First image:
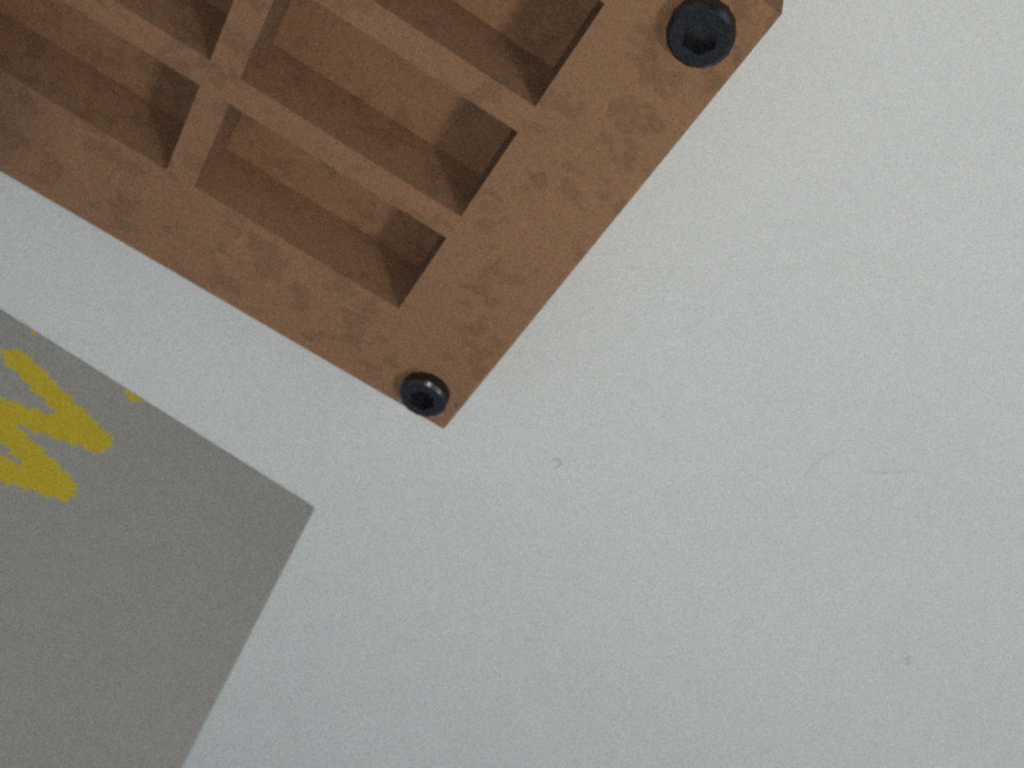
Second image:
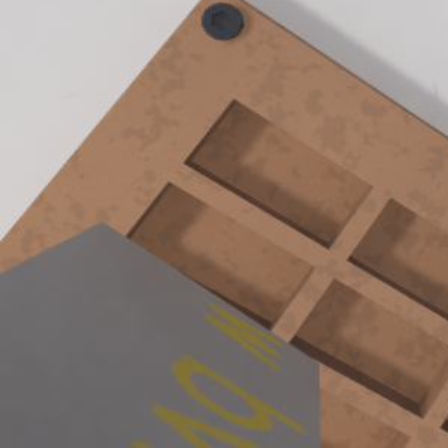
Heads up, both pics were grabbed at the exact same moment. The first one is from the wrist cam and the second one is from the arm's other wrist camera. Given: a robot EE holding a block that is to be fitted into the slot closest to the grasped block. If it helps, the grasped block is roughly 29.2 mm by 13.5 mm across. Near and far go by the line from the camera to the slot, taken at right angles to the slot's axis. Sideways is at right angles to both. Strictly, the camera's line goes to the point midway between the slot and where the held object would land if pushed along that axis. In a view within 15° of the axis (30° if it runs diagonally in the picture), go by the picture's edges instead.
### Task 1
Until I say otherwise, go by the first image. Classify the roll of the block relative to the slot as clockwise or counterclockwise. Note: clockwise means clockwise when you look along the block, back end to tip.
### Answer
Clockwise
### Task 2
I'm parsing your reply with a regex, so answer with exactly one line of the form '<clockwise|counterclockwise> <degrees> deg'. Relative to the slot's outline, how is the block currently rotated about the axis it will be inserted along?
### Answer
clockwise 4 deg
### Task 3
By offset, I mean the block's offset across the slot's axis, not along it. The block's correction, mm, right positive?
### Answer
1.7 mm
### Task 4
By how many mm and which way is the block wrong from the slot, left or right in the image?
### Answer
1.7 mm left
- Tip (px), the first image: [115, 444]
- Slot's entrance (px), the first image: [376, 105]
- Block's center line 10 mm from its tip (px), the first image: [43, 541]
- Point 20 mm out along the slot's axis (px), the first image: [312, 198]
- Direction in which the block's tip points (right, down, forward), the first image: [0.24, -0.63, 0.74]
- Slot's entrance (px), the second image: [219, 259]
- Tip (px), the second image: [174, 343]
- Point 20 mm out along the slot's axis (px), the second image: [204, 278]
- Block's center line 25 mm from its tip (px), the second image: [125, 422]
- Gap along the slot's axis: 57.1 mm
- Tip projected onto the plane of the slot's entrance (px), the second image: [228, 264]
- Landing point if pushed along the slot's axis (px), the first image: [363, 96]
